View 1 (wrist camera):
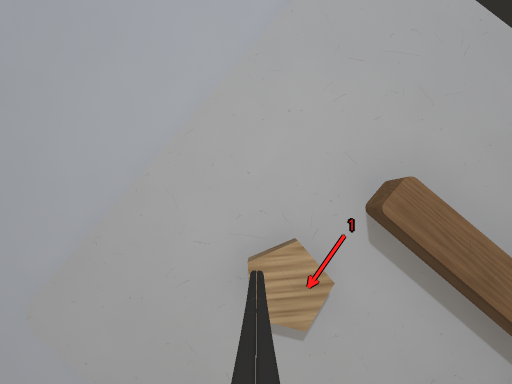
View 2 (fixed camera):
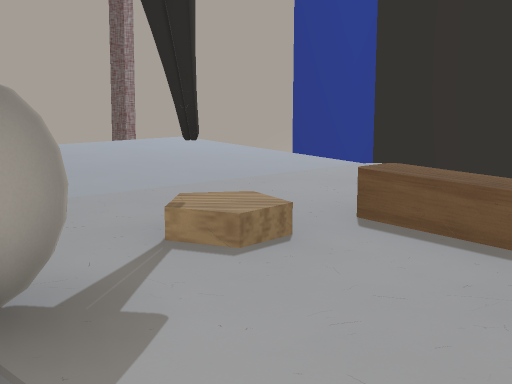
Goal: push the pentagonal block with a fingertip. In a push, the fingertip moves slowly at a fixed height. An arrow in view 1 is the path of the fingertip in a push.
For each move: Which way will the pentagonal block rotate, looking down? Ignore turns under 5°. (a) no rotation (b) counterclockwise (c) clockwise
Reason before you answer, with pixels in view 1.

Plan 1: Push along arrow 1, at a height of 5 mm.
Center of mass: (286, 283)
Path: (343, 236) to (309, 286)
Looking along the push, its line passes 13 mm left of the center of mass.
Pushing on the left turns it clockwise.
Answer: c
